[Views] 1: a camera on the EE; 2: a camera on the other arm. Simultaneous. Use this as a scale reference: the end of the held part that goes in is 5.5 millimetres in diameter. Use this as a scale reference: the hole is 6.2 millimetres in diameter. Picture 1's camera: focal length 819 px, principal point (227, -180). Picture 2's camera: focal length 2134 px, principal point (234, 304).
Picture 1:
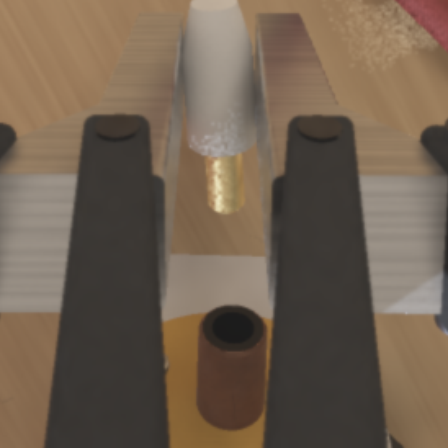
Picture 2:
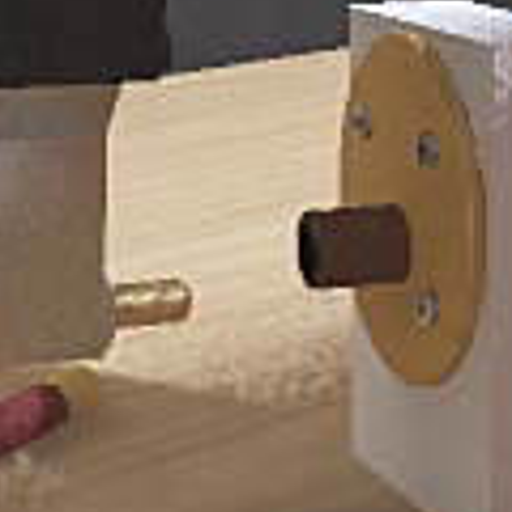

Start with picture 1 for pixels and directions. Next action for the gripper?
Swing the held part's tail end 5° to the right, pivoting on its tip. Shift the held part 1.6 mm to the right and 4.4 mm nearer to the camera. Then guide it straight in.
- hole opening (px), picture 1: (233, 327)
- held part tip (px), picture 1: (226, 205)
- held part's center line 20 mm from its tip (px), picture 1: (218, 79)
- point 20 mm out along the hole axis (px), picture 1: (238, 201)
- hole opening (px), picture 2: (307, 250)
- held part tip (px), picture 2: (186, 299)
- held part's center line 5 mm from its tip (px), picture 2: (148, 303)
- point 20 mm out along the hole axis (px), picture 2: (153, 264)
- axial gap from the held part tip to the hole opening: 16.3 mm
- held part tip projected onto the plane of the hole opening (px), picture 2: (311, 287)
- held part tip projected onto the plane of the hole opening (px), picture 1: (223, 305)
